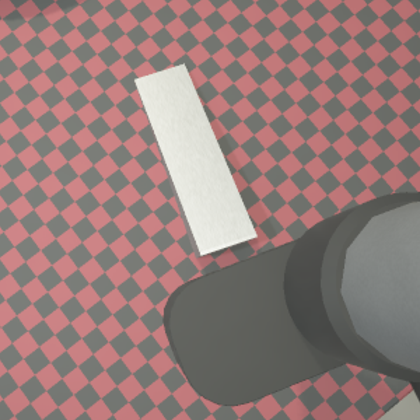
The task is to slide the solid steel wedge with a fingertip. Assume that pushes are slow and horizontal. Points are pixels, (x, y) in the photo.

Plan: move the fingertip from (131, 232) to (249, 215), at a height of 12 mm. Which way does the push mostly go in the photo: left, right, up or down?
right

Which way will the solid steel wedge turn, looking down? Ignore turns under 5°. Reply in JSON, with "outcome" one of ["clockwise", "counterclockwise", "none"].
{"outcome": "counterclockwise"}
